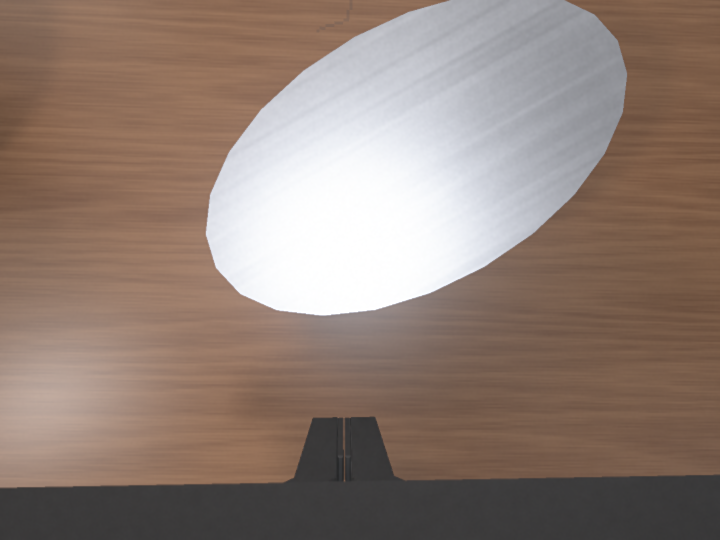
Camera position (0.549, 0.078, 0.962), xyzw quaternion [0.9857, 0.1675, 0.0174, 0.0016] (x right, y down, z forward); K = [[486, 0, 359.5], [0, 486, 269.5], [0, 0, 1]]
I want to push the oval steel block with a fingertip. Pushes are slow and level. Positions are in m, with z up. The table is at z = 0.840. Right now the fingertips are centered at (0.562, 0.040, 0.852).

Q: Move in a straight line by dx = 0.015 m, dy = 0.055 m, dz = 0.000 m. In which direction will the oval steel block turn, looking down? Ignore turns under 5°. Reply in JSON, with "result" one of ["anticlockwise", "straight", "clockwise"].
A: {"result": "anticlockwise"}

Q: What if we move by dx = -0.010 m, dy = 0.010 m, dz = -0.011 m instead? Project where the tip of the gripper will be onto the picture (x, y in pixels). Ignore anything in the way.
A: (321, 375)

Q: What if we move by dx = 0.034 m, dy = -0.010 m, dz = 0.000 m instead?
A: (468, 533)

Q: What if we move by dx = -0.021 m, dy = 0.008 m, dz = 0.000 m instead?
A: (269, 381)
